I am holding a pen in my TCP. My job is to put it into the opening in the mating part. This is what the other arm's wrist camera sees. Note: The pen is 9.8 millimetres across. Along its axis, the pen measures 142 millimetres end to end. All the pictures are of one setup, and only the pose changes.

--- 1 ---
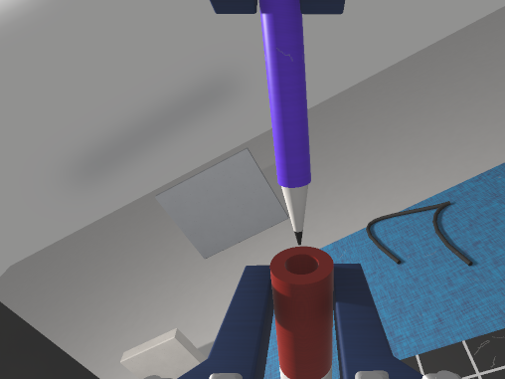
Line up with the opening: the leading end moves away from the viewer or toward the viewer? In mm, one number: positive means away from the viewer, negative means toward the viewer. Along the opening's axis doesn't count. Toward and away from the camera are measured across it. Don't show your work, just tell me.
-8.0
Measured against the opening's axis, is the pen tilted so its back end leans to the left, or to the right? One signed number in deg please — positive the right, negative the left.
-1.7
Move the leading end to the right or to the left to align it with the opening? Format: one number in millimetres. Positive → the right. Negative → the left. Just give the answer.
+0.5
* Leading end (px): [299, 244]
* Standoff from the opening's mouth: 2.0 mm

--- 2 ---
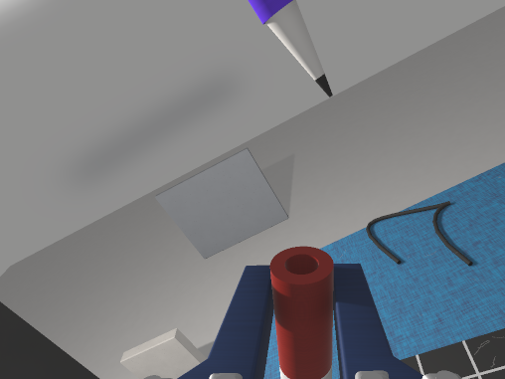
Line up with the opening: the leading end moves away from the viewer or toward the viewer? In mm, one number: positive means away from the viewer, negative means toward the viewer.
-5.4
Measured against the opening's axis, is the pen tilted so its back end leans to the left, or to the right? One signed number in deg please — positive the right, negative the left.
-31.9
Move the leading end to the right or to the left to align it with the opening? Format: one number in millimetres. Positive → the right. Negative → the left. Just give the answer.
-8.9
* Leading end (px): [331, 96]
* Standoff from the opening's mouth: 48.3 mm

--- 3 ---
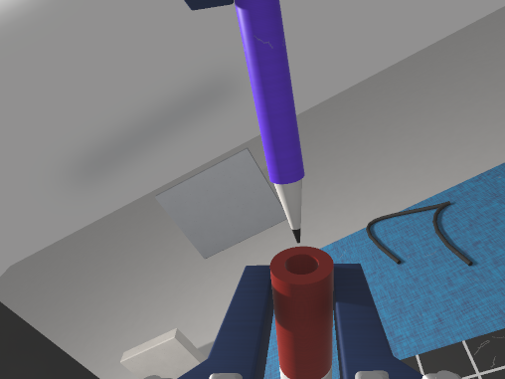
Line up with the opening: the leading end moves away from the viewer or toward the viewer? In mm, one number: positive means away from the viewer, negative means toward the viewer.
-3.8
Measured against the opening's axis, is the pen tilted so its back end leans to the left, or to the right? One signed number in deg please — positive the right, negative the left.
-6.1
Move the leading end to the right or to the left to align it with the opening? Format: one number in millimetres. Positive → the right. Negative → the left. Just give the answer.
+0.7
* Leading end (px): [298, 242]
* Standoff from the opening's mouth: 5.5 mm
